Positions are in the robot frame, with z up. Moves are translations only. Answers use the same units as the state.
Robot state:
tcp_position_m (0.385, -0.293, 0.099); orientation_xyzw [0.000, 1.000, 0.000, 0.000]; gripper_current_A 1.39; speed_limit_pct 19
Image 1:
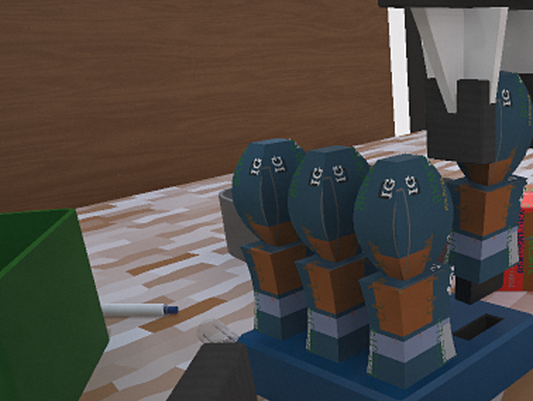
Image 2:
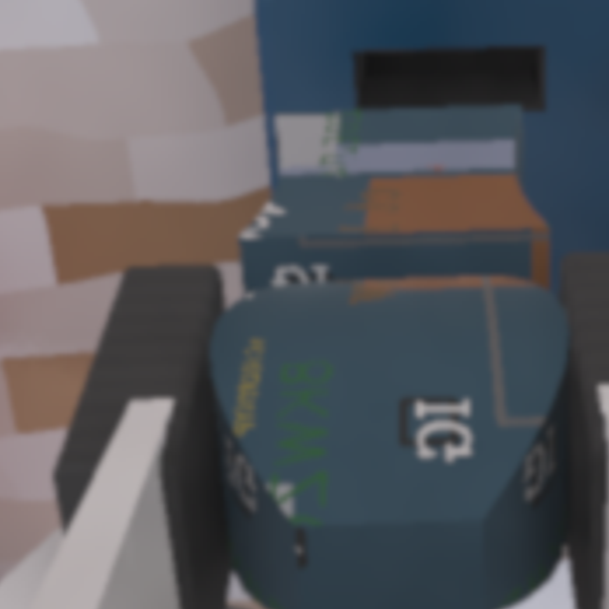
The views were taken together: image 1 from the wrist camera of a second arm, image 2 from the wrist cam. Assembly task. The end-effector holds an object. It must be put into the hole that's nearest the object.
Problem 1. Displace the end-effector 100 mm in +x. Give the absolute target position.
(0.485, -0.293, 0.099)

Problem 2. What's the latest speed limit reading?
19%
